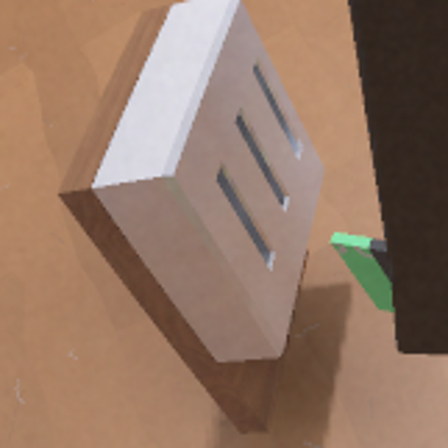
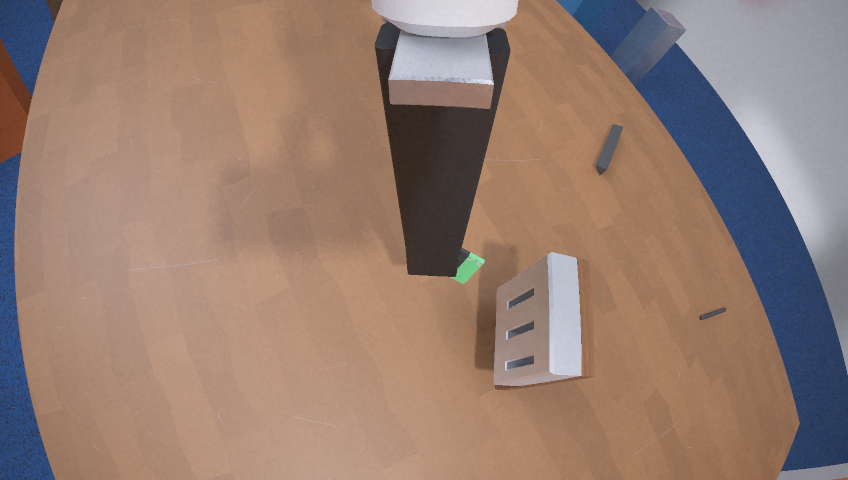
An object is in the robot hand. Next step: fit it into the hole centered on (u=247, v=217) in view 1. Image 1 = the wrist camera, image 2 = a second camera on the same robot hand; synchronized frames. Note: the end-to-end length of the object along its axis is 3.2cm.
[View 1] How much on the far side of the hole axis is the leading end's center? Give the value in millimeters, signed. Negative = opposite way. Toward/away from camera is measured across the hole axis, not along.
-3
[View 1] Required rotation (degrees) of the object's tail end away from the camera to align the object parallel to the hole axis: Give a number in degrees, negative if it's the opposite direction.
13
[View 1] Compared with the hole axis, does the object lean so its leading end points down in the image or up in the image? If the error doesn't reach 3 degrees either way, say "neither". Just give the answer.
Up
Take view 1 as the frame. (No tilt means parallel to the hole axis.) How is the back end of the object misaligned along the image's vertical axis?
Tilted down
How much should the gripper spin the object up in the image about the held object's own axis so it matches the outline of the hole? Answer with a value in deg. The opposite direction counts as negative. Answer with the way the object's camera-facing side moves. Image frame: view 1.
7
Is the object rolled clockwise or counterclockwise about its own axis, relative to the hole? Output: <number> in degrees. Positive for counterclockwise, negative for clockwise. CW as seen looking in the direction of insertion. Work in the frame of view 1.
7
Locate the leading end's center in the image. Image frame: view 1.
(356, 272)
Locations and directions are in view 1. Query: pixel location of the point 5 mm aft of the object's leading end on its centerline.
(379, 276)
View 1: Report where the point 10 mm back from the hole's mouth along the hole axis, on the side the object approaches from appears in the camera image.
(293, 211)
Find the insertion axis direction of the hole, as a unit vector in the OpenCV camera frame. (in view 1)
[-0.96, 0.11, 0.26]
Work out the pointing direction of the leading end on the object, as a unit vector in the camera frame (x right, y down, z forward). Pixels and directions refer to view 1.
[-0.88, -0.15, 0.45]
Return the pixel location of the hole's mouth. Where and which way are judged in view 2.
(519, 298)
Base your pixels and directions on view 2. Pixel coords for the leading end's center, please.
(473, 272)
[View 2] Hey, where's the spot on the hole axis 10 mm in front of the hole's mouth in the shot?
(501, 295)
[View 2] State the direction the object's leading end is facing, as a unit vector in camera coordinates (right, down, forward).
[0.88, 0.48, 0.05]
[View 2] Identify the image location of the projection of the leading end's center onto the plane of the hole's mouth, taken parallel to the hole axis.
(513, 280)
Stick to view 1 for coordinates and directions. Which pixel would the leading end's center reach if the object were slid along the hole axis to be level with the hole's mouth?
(248, 284)
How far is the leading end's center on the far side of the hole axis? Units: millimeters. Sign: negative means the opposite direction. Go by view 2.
10
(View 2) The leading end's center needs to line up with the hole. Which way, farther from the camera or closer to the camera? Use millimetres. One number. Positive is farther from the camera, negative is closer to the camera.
-10
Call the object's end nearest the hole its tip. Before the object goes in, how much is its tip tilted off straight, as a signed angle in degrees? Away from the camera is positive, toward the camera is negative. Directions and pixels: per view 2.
-8°
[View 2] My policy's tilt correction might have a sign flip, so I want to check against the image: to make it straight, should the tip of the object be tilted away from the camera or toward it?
The tip should be tilted away from the camera.
